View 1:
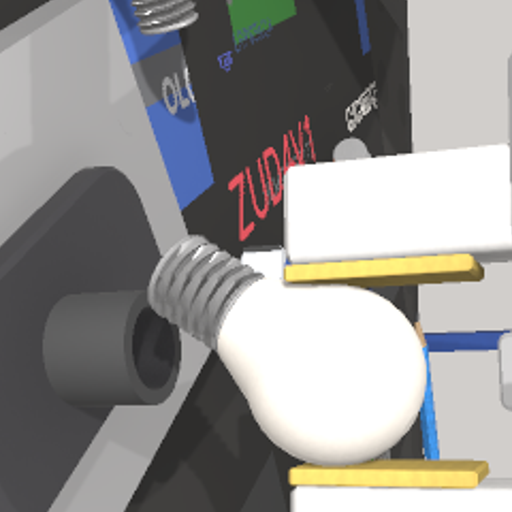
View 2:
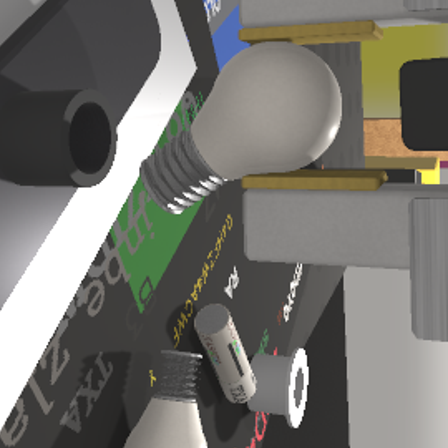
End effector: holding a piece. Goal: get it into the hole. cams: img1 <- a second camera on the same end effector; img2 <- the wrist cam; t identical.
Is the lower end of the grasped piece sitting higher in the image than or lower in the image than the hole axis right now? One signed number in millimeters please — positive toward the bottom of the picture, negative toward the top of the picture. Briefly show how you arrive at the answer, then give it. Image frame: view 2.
Leading end at (160, 187), hole at (91, 137)
Gap along the axis ≈ 9.7 mm
Pushed straight in, it lands at (119, 186)
Its miss has a component of 48.2 px toward the bottom of the picture
Scale that way ≈ 4.89 px/mm
Offset = 48.2 / 4.89 = 9.9 mm
Final answer: 9.9

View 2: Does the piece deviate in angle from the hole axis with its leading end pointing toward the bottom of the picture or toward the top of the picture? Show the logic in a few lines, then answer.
Leading end at (160, 187)
30 mm back along its center line: (276, 106)
If it were straight, that would be at (300, 190)
The difference has a component of 83.3 px toward the top of the picture
At about 5.14 px/mm, that's 83.3 / 5.14 = 16.2 mm
Its tail end leans asin(16.2 / 30) = 33° that way, so its leading end points toward the bottom of the picture
Final answer: down

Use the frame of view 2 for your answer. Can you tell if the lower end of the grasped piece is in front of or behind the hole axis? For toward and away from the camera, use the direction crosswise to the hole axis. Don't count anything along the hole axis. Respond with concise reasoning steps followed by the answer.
View 2: leading end at (160, 187), hole at (91, 137)
View 1: leading end at (176, 273), hole at (154, 347)
Let g be the gap along the axis, d the offset away from view 2's camera, and s the offset downward in view 2
s ≈ 9.8 mm
In view 2 it looks 14.0 mm out along the axis: 0.83 g + 0.56 d - 0.03 s = 14.0
In view 1 it looks 3.8 mm out along the axis: 0.87 g - 0.48 d + 0.07 s = 3.8
Solving: g = 9.7 mm, d = 11.1 mm
Final answer: behind
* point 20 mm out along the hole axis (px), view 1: (265, 343)
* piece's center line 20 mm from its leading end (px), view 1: (279, 339)
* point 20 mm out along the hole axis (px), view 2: (183, 137)
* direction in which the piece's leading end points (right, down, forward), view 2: [-0.80, 0.56, 0.23]
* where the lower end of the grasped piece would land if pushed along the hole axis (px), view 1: (121, 276)

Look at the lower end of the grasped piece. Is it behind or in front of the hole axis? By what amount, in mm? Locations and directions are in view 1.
9.1 mm in front

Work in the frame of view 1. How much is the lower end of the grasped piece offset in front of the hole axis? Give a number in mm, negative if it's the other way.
9.1
